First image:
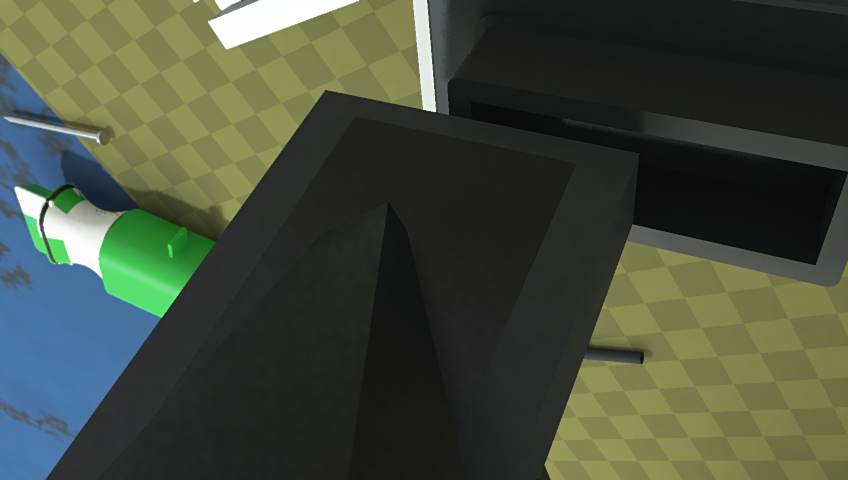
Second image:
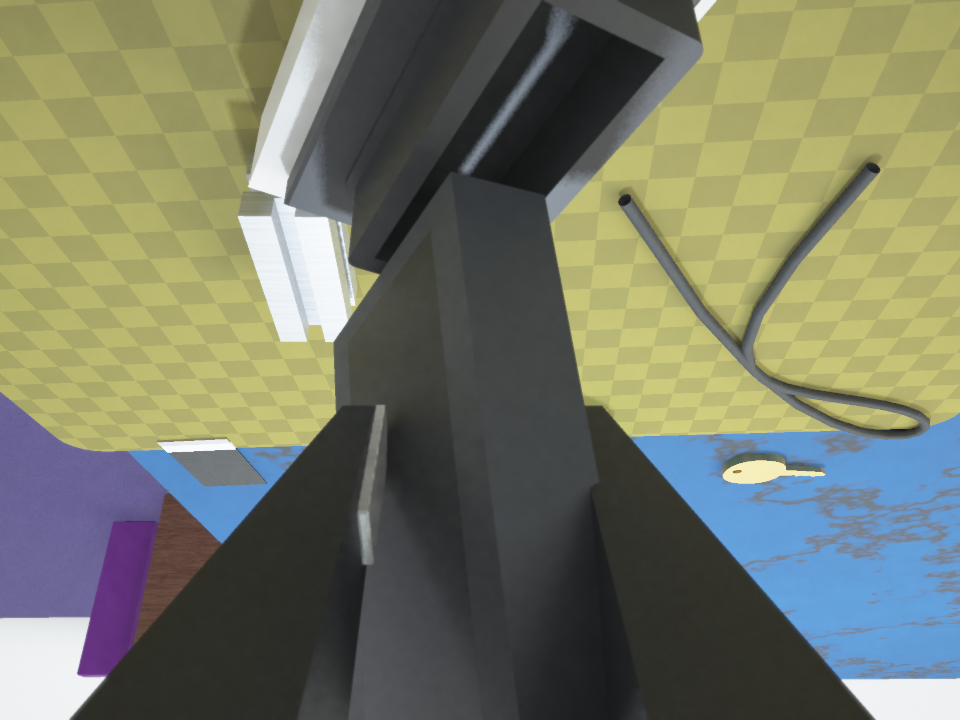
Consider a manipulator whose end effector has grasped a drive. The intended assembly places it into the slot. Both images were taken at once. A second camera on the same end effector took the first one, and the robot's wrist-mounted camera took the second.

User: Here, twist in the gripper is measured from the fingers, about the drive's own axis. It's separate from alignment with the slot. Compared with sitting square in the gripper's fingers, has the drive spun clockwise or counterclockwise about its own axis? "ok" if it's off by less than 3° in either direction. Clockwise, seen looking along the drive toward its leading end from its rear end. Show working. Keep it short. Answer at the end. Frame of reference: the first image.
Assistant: Across its leading end, its midline runs from [336, 123] to [636, 189]
Square in the fingers, that would run from [363, 174] to [621, 128]
So it's rolled about 27° clockwise
Answer: clockwise
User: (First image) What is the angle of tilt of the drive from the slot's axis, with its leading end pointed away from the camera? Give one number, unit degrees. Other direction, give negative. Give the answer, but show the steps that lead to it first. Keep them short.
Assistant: Leading end at [476, 154]
20 mm back along its center line: [430, 239]
If it were straight, that would be at [430, 228]
The difference has a component of 10.3 px away from the camera
At about 4.06 px/mm, that's 10.3 / 4.06 = 2.5 mm
Its rear end leans asin(2.5 / 20) = 7° that way, so its leading end points toward the camera
Answer: -7
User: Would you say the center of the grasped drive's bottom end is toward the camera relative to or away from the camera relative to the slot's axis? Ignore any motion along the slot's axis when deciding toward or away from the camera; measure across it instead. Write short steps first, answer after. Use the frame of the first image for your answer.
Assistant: The first image: leading end at [476, 154], slot at [639, 181]
The second image: leading end at [426, 276], slot at [498, 173]
Let g be the gap along the axis, d the offset away from the first image's camera, and s the offset to the right in the first image
s ≈ -26.6 mm
In the first image it looks 5.0 mm out along the axis: 0.65 g + 0.75 d + 0.11 s = 5.0
In the second image it looks -13.7 mm across the axis (right is positive): 0.67 d + 0.75 s = -13.7
Solving: g = 1.4 mm, d = 9.3 mm
Answer: away
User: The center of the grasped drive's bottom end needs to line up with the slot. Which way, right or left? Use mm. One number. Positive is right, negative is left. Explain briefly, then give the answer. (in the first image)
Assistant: Leading end at [476, 154], slot at [639, 181]
Gap along the axis ≈ 1.6 mm
Pushed straight in, it lands at [479, 149]
Its miss has a component of 157.0 px left
Scale that way ≈ 5.91 px/mm
Offset = 157.0 / 5.91 = 26.6 mm
Answer: 26.6
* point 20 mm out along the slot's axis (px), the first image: [606, 263]
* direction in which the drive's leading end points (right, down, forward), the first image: [0.40, -0.74, 0.54]
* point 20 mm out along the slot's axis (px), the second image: [500, 274]
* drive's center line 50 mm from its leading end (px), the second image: [452, 545]
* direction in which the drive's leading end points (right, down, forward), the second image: [-0.11, -0.89, 0.45]
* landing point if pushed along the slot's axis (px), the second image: [426, 269]
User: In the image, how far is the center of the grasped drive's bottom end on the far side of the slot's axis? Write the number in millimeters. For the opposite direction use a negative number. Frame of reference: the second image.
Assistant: 25.4
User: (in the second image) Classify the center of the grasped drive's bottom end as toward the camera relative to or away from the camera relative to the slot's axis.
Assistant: away
